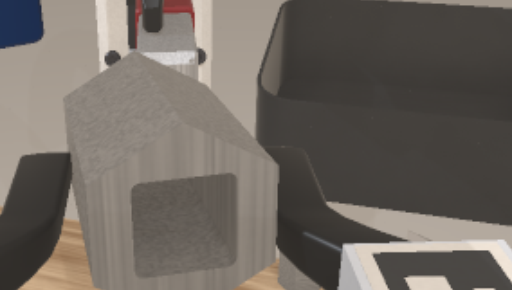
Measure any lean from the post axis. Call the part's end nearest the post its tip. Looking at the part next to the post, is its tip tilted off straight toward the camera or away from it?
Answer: Its tip is tilted off away from the camera.

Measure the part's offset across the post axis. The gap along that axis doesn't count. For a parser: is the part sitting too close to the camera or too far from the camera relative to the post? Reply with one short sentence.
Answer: It is too close to the camera.

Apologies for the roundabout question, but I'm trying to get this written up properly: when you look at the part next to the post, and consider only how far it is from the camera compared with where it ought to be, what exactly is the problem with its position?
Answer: It's too close to the camera

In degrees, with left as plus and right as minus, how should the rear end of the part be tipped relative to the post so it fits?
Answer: +11°

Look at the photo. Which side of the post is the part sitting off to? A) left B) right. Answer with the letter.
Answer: A

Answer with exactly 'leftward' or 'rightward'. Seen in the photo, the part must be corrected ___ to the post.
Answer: rightward

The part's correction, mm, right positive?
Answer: 5.7 mm
